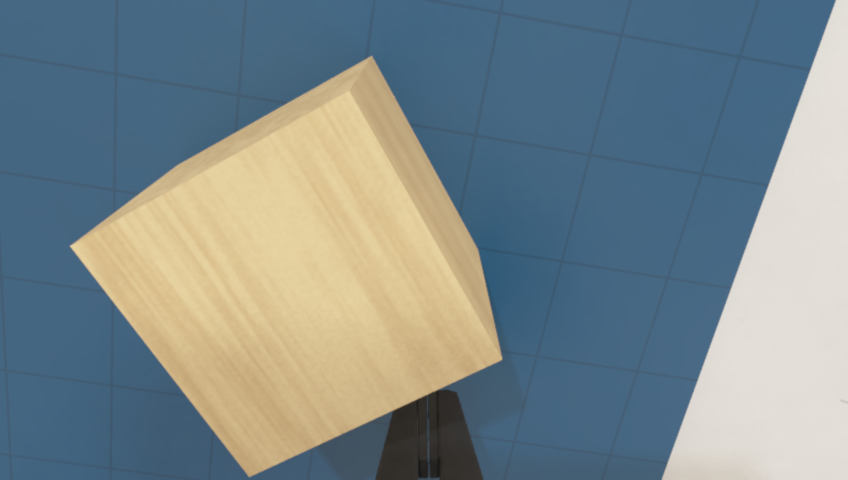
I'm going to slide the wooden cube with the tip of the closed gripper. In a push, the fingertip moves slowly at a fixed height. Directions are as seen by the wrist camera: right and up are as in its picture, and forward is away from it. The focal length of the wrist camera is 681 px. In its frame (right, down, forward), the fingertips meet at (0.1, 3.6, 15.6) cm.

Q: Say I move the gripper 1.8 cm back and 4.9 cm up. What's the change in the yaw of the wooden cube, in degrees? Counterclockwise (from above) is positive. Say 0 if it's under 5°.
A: 34

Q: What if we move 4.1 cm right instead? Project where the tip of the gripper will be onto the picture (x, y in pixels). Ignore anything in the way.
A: (605, 398)

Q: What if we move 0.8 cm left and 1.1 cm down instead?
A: (392, 447)

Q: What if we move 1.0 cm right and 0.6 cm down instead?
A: (469, 426)
